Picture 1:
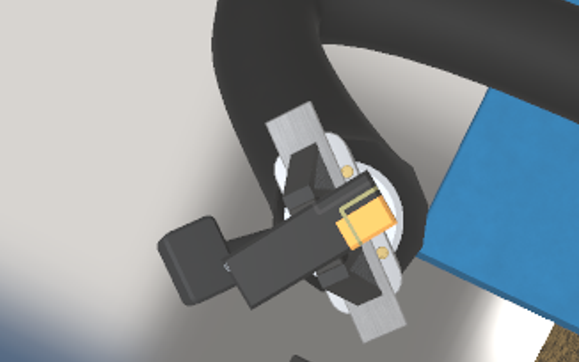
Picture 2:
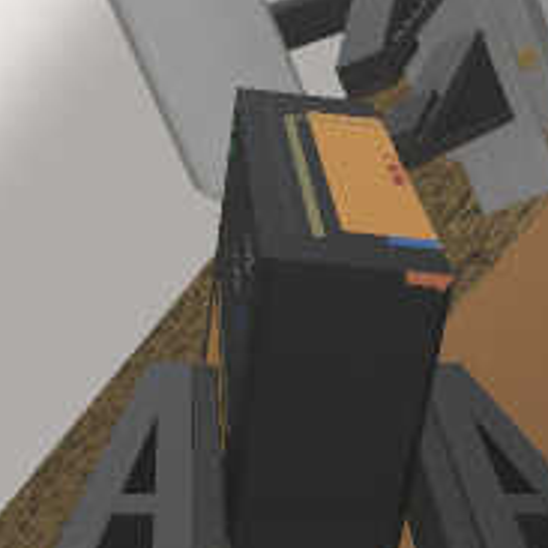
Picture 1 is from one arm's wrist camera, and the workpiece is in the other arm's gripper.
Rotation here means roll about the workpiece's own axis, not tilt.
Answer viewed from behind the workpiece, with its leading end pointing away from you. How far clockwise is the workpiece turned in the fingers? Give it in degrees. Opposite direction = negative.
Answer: +6
